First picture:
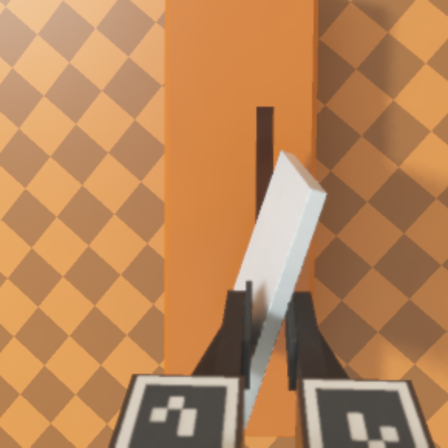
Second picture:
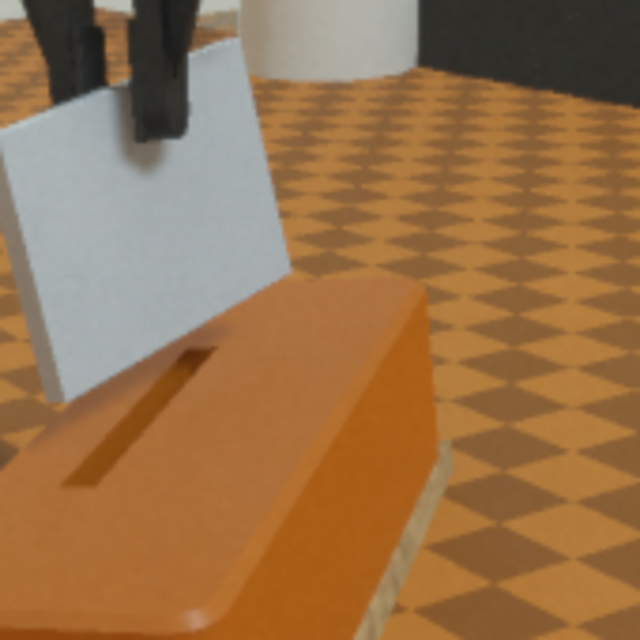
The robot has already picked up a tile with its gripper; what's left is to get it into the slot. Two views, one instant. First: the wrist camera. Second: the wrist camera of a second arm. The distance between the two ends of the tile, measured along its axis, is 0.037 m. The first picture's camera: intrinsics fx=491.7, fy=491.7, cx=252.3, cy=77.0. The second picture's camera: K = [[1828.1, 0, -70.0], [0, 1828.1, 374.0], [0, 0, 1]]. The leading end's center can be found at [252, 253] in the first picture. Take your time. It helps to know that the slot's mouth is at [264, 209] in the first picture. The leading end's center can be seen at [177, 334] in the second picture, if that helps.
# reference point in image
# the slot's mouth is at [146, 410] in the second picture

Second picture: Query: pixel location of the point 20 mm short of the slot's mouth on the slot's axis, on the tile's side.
[128, 273]
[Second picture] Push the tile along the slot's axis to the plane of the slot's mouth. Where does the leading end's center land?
[184, 389]
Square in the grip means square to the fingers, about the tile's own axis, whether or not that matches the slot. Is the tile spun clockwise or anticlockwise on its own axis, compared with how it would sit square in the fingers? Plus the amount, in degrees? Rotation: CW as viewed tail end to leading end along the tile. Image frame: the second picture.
18.3° clockwise
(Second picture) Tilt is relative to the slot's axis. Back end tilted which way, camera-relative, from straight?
Away from the camera.
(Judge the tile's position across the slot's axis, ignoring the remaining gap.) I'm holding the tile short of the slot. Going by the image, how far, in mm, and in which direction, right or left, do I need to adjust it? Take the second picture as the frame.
5.8 mm, left
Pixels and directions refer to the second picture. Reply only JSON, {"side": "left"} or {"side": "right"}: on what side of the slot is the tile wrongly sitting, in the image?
{"side": "right"}
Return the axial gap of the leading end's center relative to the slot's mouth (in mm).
8.3
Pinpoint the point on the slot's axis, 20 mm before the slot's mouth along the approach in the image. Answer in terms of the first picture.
[264, 236]
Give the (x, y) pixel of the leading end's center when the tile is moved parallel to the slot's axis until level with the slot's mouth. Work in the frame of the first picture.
[253, 240]
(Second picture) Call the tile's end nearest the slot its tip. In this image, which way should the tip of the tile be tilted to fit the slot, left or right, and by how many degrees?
Left, 6.2 degrees
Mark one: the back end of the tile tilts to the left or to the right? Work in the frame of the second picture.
left
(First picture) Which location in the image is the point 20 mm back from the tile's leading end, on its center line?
[260, 289]
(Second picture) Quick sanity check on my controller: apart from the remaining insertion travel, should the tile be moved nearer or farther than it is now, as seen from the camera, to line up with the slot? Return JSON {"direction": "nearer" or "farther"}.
{"direction": "nearer"}
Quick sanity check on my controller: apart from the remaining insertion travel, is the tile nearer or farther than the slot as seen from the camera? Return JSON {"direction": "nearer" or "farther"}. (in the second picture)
{"direction": "farther"}
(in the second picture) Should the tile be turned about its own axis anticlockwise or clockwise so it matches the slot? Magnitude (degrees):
18.3° anticlockwise
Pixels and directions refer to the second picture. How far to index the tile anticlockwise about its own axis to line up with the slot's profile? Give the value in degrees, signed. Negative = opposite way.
+18.3
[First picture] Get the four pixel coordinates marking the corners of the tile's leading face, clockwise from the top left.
[281, 150], [293, 154], [224, 354], [212, 351]
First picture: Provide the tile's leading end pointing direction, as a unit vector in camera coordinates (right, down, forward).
[-0.09, -0.05, 0.99]
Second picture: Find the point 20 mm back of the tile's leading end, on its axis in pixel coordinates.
[145, 200]
